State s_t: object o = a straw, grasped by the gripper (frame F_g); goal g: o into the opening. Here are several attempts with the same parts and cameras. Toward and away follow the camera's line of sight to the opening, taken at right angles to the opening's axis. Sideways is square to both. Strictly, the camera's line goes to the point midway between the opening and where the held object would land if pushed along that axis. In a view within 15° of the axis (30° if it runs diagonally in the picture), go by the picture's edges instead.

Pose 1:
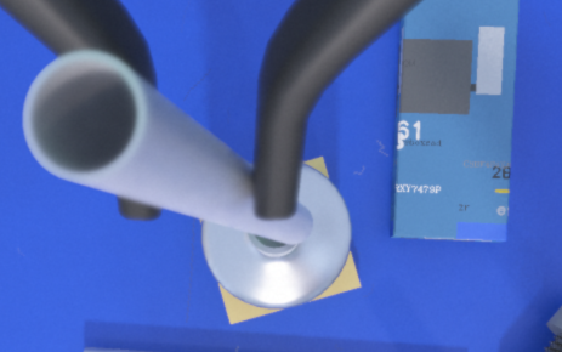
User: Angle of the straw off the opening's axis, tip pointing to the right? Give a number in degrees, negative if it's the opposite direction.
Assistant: 7
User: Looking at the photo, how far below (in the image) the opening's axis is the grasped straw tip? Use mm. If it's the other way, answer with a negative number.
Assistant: 0
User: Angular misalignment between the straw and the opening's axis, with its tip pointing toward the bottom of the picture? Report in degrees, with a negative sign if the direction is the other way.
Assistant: 0
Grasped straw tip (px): [292, 223]
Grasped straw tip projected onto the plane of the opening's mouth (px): [291, 226]
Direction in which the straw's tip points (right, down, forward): [0.21, -0.01, 0.98]

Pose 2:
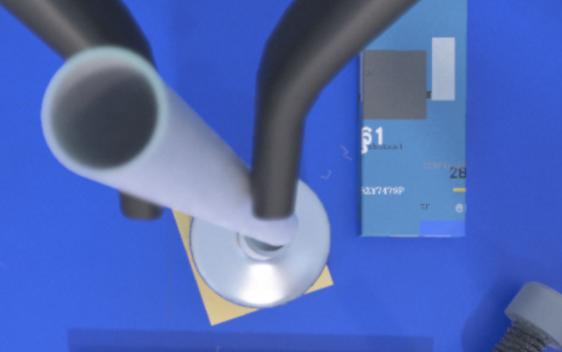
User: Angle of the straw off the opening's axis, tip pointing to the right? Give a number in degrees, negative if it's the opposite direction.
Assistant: 10
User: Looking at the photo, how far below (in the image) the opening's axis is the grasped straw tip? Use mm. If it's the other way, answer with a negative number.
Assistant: 0
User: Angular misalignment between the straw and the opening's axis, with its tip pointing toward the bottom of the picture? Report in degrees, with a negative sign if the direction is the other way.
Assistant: 0
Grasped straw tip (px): [277, 224]
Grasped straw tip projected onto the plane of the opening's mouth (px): [269, 230]
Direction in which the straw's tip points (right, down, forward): [0.18, -0.01, 0.98]

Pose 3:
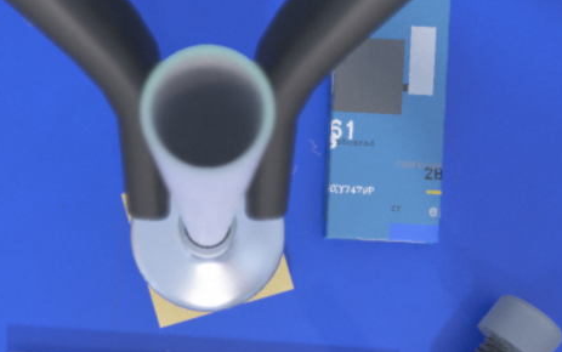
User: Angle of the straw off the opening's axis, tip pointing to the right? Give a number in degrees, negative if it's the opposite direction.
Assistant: 0
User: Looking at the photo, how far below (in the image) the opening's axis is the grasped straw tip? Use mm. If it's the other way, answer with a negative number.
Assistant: 0
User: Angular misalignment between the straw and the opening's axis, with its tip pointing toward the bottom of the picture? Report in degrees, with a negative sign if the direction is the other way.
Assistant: 0
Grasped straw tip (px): [207, 225]
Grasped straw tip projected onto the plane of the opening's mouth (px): [207, 225]
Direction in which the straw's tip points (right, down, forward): [0.00, -0.01, 1.00]

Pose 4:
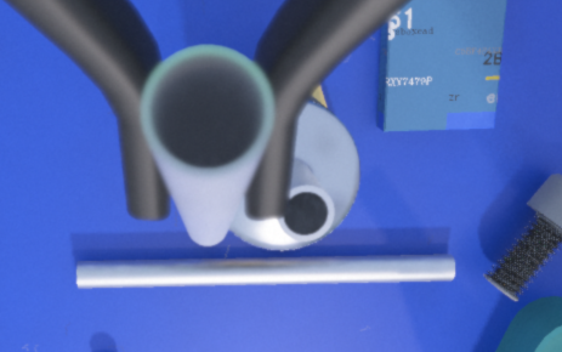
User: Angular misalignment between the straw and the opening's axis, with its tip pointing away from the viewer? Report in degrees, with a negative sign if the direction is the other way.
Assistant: 20
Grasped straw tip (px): [207, 225]
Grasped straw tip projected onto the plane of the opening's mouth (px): [206, 219]
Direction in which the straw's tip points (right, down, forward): [0.00, -0.01, 1.00]

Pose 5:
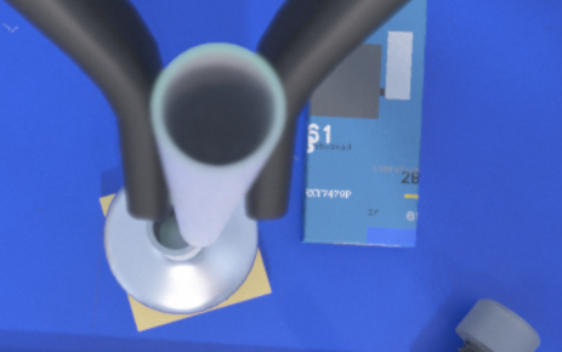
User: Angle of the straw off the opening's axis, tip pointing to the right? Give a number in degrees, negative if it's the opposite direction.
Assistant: -1
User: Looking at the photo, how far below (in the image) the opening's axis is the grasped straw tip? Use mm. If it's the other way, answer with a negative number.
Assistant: 0
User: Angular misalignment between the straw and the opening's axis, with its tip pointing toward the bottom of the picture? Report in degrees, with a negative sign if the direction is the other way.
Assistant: 0
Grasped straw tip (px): [200, 226]
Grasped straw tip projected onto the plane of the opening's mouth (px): [200, 226]
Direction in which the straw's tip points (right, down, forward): [-0.02, 0.00, 1.00]

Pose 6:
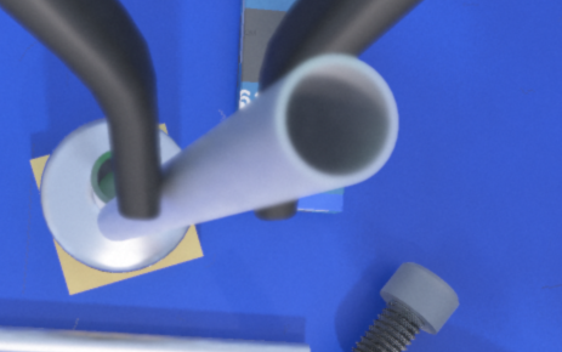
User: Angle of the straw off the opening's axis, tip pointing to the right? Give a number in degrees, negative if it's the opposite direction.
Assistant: -7
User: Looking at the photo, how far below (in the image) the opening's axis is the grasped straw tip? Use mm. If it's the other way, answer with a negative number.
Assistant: 11
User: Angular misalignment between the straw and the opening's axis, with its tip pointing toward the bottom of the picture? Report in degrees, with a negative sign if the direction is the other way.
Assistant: 0
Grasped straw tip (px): [118, 221]
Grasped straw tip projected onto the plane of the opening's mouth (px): [118, 222]
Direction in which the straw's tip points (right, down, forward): [-0.23, -0.02, 0.97]

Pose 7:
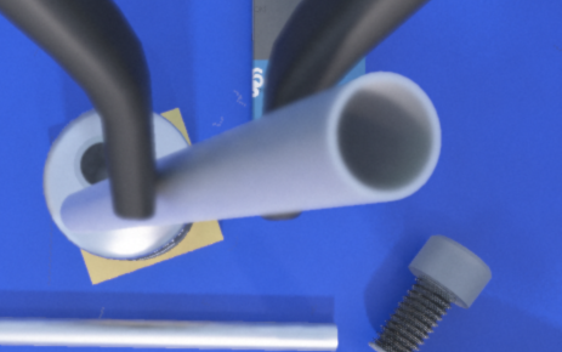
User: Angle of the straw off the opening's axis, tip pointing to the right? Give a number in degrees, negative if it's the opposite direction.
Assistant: -18
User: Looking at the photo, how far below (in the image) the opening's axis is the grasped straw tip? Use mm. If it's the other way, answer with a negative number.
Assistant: 12
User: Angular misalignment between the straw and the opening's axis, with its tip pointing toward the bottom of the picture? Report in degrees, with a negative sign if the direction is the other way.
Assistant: -1
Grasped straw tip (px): [81, 212]
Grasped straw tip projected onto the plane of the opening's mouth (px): [84, 214]
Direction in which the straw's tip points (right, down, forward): [-0.31, -0.04, 0.95]
